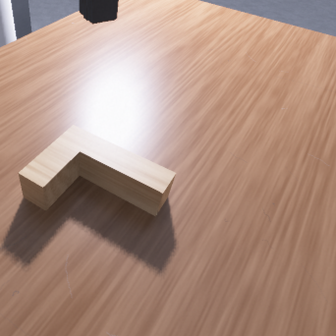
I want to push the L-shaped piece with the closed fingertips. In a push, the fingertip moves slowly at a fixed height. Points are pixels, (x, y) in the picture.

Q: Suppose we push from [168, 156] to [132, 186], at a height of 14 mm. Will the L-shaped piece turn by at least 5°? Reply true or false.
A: true
